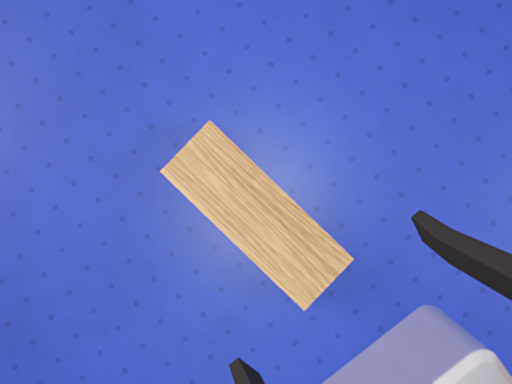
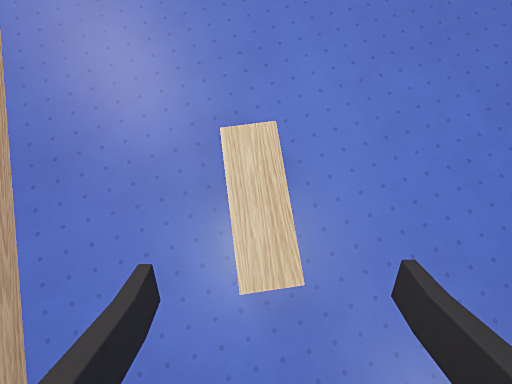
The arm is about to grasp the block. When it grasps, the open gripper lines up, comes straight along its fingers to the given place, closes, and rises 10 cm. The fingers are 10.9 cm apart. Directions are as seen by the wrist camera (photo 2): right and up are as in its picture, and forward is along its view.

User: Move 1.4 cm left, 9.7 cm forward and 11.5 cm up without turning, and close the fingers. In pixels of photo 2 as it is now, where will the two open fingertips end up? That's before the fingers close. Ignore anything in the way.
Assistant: [183, 102] and [316, 100]

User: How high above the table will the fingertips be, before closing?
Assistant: 5.3 cm

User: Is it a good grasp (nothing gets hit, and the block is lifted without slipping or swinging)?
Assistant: No.
